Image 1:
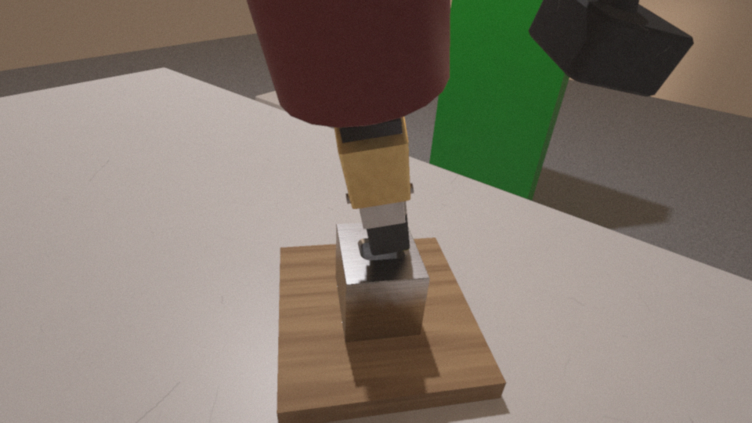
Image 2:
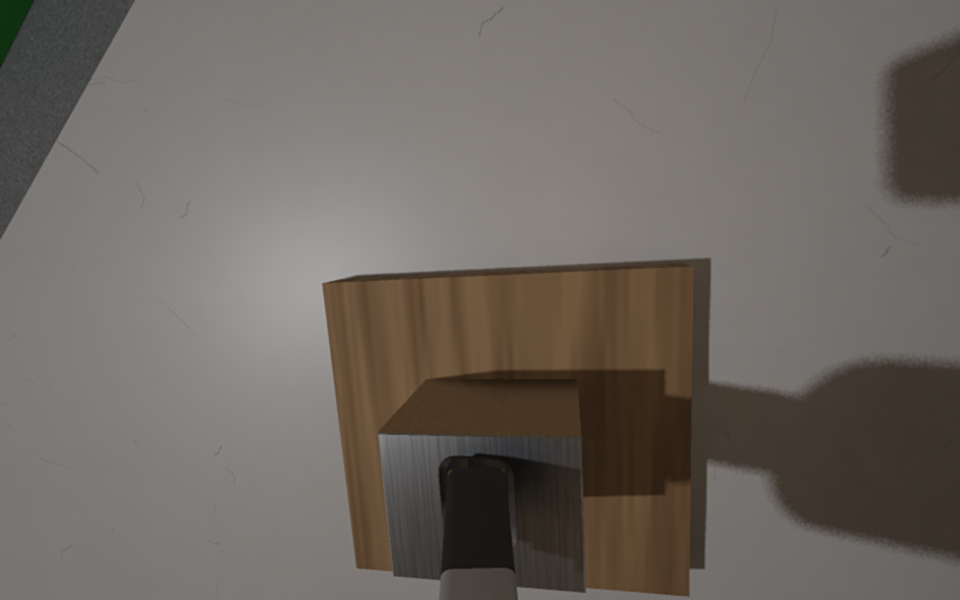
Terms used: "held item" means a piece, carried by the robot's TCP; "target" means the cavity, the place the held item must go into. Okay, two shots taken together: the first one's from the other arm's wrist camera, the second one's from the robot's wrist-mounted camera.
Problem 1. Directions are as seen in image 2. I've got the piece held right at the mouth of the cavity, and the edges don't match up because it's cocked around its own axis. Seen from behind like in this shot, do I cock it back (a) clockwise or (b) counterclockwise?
b
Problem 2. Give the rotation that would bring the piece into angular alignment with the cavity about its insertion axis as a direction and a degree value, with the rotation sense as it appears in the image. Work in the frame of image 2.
anticlockwise 4.1 deg
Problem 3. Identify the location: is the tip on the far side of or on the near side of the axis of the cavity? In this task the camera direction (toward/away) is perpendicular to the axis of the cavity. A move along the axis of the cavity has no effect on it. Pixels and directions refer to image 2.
near side
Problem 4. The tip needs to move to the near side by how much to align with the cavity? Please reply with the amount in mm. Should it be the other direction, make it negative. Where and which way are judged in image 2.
-3.5
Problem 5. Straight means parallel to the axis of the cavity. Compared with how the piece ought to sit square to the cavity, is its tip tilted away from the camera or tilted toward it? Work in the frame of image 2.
Toward it
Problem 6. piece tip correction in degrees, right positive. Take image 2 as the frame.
14.1
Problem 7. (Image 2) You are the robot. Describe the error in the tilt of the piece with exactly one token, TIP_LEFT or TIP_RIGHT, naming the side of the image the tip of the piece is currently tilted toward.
TIP_LEFT
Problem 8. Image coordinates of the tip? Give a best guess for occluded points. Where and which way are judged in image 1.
[389, 243]
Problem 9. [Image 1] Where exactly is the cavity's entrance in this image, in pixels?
[383, 247]
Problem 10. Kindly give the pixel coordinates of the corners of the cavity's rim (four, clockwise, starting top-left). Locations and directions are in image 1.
[360, 240], [400, 237], [406, 255], [364, 258]
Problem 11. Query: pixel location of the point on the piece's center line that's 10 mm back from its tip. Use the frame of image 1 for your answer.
[387, 232]
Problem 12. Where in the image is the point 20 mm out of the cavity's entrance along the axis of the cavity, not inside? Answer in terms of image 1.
[385, 219]
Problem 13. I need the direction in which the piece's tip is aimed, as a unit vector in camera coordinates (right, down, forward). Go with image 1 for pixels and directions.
[0.11, 0.69, 0.71]
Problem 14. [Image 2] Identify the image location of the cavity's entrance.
[477, 504]
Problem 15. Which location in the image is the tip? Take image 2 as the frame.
[477, 500]
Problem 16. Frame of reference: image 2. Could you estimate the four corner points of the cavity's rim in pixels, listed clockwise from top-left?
[444, 461], [505, 463], [510, 547], [450, 543]
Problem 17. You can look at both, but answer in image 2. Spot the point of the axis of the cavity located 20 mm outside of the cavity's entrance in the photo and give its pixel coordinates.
[460, 556]
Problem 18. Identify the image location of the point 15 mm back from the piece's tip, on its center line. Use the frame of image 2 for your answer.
[477, 549]
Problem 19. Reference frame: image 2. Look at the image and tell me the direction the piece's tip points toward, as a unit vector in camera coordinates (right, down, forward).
[-0.02, -0.36, 0.93]
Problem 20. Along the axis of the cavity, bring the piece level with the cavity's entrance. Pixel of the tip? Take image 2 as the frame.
[479, 493]
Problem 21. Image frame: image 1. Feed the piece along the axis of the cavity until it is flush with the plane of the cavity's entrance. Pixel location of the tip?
[389, 248]
